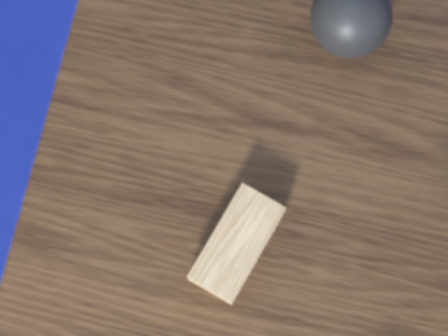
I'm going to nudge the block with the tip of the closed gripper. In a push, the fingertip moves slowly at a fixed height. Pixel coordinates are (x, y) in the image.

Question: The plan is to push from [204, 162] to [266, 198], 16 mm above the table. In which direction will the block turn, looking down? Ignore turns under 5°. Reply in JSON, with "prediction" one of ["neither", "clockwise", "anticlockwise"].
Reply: {"prediction": "clockwise"}
